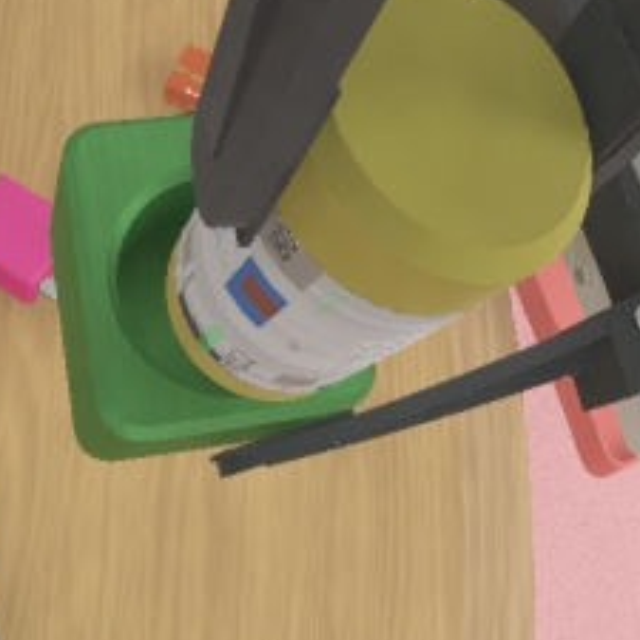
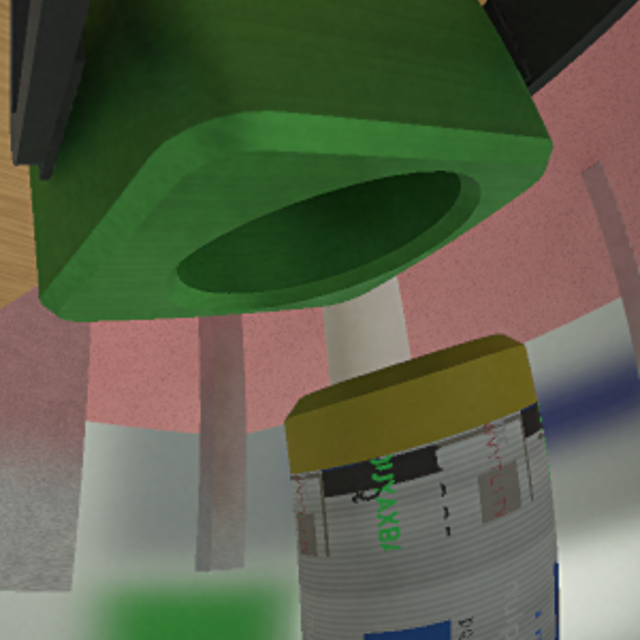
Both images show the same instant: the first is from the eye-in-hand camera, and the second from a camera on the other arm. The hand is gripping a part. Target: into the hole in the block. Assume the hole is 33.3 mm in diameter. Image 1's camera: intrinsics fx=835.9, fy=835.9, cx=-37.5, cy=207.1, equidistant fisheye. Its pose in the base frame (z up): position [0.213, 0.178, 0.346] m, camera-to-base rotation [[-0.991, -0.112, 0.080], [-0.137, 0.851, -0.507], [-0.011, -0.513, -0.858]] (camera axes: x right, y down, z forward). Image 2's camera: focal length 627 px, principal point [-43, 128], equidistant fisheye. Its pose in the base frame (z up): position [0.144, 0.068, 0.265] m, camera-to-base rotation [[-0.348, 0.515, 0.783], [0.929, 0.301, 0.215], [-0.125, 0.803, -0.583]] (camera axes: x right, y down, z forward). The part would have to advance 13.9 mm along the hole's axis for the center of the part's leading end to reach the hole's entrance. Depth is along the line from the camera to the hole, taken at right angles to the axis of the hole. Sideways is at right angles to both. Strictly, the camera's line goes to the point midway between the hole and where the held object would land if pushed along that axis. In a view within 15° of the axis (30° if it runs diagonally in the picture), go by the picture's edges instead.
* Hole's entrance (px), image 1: [227, 275]
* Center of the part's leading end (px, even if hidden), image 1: [266, 297]
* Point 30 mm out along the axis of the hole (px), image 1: [293, 195]
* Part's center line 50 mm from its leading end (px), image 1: [450, 114]
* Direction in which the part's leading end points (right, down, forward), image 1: [0.03, 0.38, 0.93]
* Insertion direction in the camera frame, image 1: [0.03, 0.38, 0.93]
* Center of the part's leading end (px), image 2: [402, 371]
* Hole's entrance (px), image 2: [326, 256]
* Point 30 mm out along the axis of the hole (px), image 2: [374, 535]
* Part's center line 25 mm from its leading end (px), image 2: [429, 593]
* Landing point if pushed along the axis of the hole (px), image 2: [374, 253]
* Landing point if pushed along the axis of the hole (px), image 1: [237, 324]
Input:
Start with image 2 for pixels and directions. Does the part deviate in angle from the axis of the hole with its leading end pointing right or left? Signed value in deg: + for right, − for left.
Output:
0
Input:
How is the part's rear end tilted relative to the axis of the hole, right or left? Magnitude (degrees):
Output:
0 degrees
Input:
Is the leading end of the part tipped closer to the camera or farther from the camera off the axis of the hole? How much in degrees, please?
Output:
0 degrees
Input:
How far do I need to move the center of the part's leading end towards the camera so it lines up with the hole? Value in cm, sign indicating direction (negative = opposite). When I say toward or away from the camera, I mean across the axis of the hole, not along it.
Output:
0.53
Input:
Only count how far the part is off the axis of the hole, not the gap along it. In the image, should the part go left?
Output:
Yes
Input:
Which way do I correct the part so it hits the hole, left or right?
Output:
left
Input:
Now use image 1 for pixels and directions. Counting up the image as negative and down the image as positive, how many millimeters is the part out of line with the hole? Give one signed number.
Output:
+7.5 mm
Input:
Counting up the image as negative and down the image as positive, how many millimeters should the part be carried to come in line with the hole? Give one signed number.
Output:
-7.5 mm
